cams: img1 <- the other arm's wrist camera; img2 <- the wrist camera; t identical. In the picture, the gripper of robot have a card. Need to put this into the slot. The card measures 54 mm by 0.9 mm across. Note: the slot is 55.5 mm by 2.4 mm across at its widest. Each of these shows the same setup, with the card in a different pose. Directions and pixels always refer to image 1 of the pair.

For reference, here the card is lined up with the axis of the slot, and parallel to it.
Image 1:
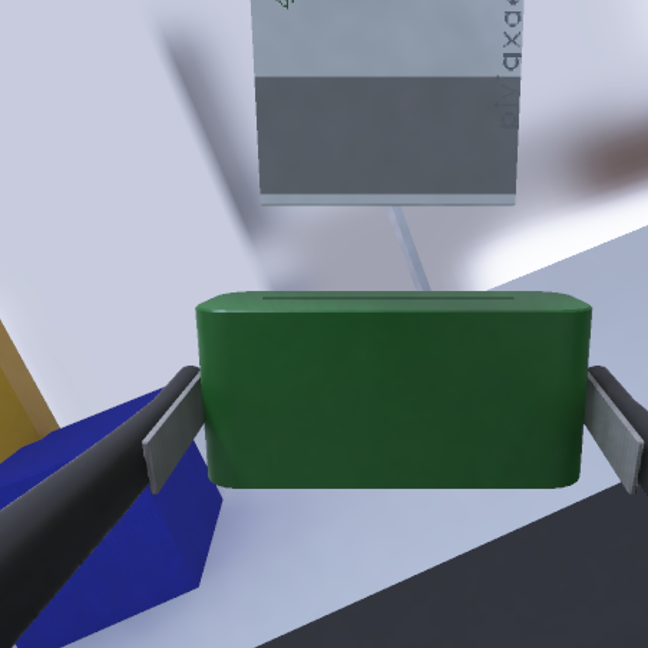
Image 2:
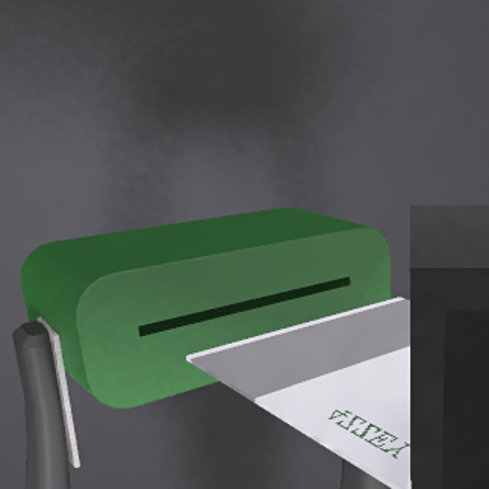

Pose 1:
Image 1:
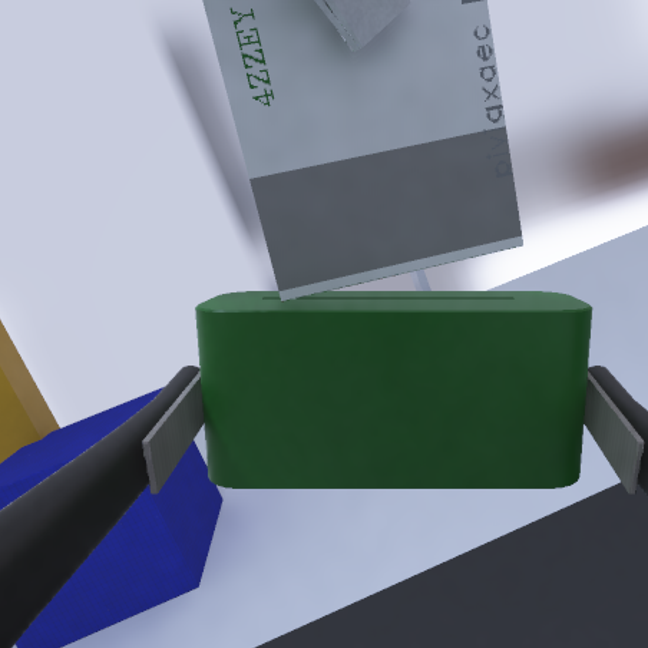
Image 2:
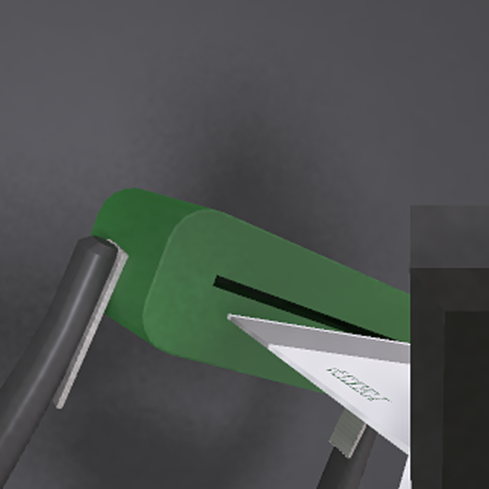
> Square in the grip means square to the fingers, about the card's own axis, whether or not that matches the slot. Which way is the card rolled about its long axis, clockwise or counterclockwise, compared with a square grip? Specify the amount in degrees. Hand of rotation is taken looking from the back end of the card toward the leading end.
clockwise, 19 degrees
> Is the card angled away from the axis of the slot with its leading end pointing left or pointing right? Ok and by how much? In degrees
right, 12 degrees
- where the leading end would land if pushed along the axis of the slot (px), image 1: [405, 299]
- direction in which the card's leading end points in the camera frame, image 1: [0.20, 0.95, 0.25]
